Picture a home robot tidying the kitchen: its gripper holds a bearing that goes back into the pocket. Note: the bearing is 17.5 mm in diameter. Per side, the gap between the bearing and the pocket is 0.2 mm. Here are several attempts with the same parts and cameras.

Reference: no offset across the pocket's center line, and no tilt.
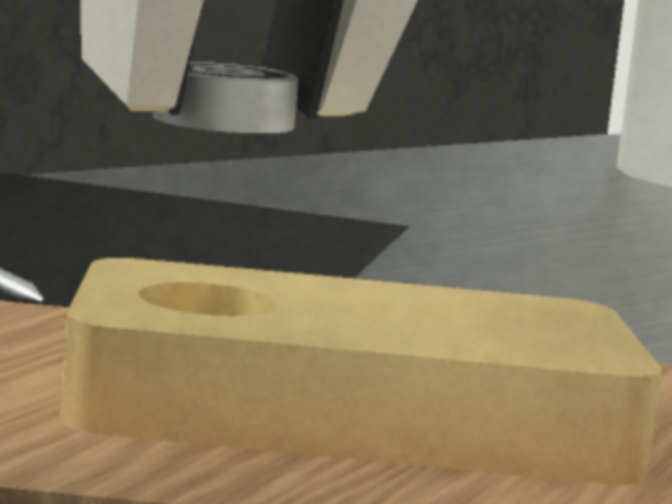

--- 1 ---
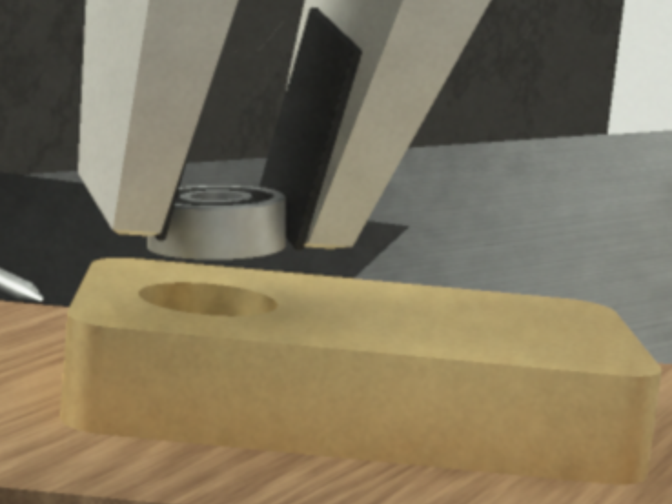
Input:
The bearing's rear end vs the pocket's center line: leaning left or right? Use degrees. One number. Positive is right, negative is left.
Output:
-5
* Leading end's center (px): (216, 245)

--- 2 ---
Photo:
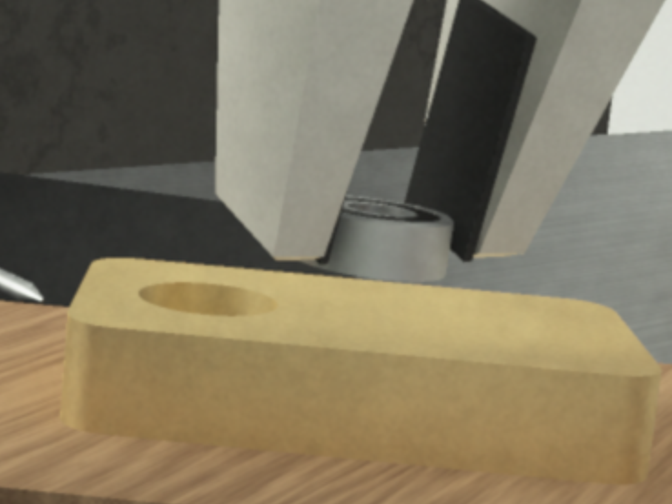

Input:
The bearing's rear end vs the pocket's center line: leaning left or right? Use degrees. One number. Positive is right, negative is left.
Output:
2
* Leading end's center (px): (368, 264)

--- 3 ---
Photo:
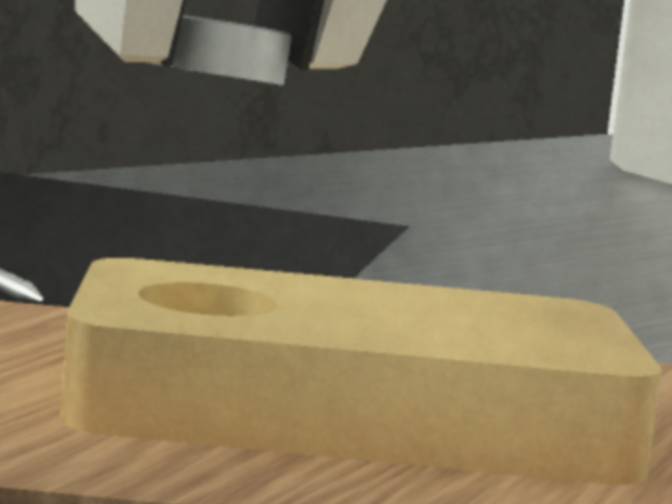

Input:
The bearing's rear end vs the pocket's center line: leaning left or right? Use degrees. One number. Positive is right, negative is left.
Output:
4
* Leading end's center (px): (214, 73)

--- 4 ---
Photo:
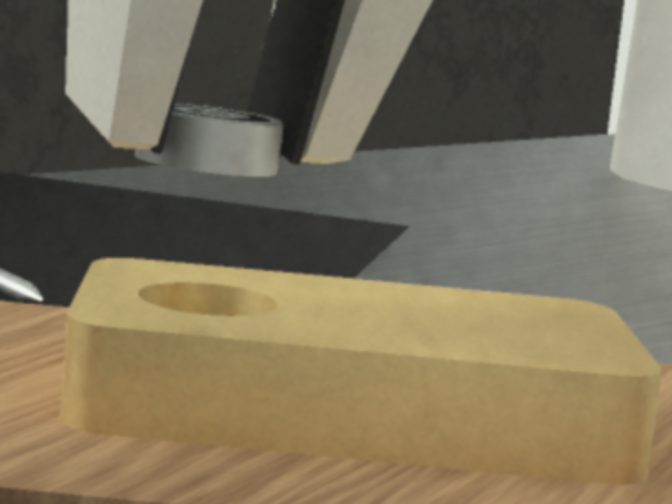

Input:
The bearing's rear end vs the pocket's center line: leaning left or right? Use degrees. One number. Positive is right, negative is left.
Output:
3
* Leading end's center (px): (205, 164)

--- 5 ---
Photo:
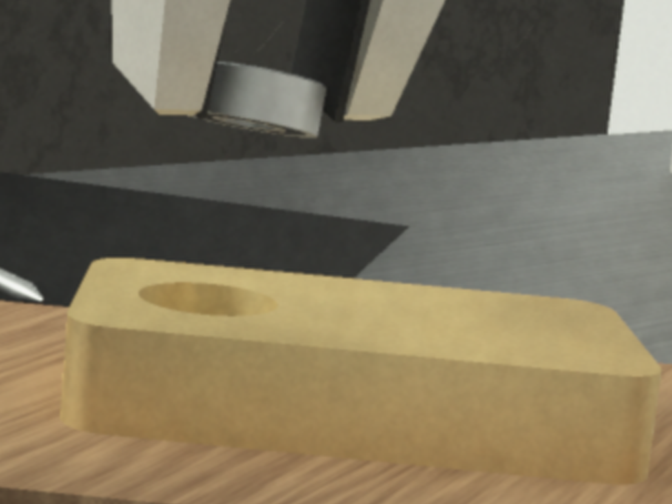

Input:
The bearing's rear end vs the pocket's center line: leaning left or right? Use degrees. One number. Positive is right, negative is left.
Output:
6
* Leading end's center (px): (249, 124)

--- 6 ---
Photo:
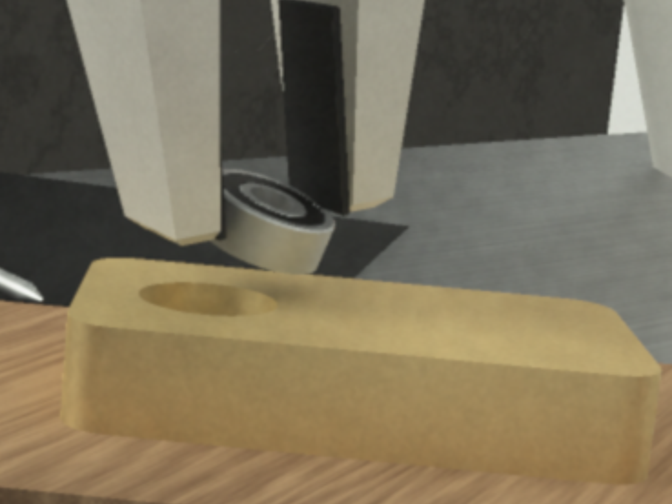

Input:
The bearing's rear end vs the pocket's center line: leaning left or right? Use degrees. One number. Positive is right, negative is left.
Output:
16
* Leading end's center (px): (255, 241)

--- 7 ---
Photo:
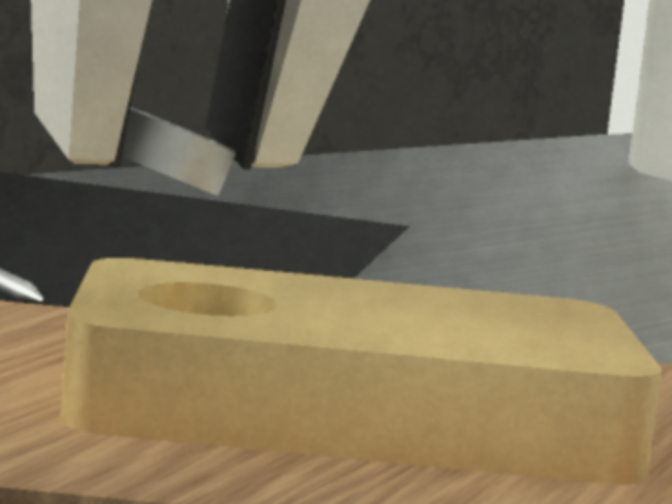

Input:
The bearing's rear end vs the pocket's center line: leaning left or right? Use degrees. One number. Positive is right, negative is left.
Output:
18
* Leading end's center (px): (157, 171)
